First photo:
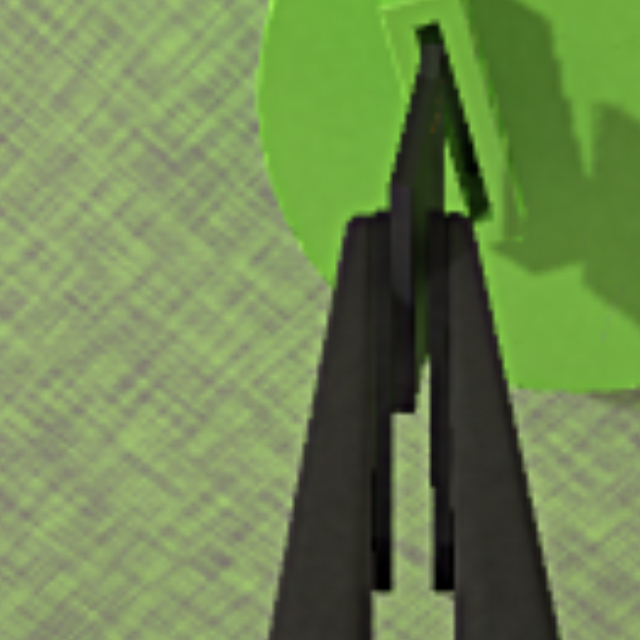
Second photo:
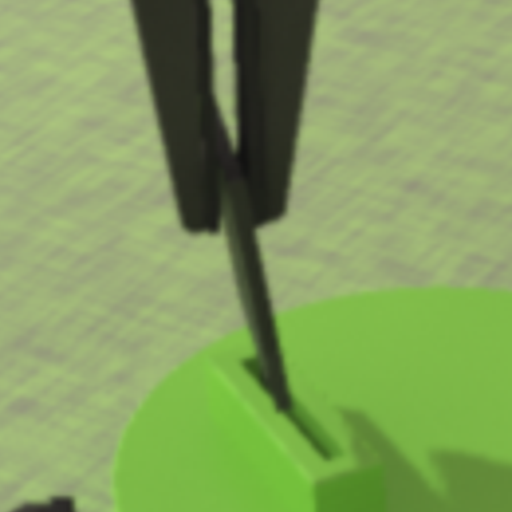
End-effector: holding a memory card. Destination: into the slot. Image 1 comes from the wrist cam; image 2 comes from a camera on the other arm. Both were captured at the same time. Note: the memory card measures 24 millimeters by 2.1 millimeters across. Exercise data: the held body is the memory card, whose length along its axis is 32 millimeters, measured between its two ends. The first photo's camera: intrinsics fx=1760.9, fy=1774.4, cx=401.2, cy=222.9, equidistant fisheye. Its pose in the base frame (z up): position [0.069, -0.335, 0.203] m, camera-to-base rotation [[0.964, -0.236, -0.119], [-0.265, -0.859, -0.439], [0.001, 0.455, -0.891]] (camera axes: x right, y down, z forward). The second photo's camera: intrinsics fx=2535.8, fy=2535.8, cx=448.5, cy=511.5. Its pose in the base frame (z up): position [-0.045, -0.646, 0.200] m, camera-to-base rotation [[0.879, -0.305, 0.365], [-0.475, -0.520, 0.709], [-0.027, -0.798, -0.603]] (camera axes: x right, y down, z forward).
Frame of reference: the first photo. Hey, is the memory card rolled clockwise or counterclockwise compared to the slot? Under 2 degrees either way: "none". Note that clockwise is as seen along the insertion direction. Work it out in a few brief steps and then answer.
Across its leading end, its midline runs from (425, 147) to (444, 148)
Matched to the slot, that would run from (425, 149) to (444, 145)
So it's rolled about 15° clockwise
Answer: Clockwise

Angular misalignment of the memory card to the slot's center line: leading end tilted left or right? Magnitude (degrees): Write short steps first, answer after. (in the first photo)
Leading end at (435, 147)
30 mm back along its center line: (404, 293)
If it were straight, that would be at (441, 285)
The difference has a component of 36.6 px left
At about 10.93 px/mm, that's 36.6 / 10.93 = 3.3 mm
Its back end leans asin(3.3 / 30) = 6° that way, so its leading end points right
Answer: 6 degrees right
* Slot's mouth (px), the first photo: (455, 126)
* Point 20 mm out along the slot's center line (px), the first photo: (460, 207)
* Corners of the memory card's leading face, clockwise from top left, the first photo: (424, 42), (444, 43), (445, 246), (426, 246)
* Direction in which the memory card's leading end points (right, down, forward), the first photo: [0.11, -0.48, 0.87]
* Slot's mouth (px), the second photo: (291, 406)
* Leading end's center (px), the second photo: (266, 354)
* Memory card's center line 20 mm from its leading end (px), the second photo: (236, 215)
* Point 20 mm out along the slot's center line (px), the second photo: (280, 265)
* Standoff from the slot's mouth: 7.4 mm
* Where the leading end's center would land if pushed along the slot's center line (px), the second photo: (270, 405)
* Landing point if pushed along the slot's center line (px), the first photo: (433, 119)

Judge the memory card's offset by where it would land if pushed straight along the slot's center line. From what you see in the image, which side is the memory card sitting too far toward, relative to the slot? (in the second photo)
The left
